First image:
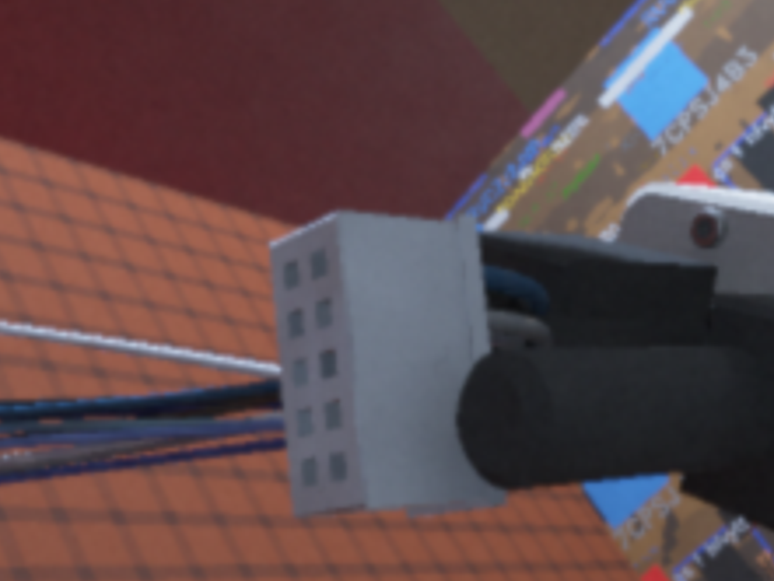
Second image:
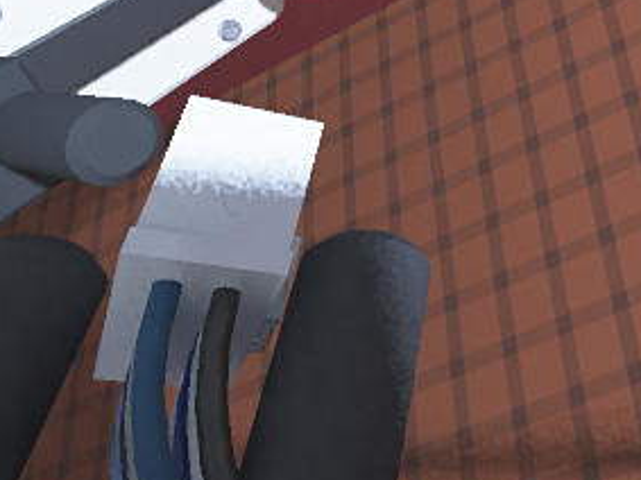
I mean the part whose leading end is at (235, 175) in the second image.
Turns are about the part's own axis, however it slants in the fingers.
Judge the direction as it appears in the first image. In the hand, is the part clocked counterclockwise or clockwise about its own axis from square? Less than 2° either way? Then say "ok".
Counterclockwise

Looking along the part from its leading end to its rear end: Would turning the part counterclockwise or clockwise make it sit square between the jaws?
Clockwise

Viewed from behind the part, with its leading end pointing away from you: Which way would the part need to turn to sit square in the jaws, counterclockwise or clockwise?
Counterclockwise

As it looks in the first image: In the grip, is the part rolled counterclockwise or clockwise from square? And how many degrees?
Counterclockwise, 24°
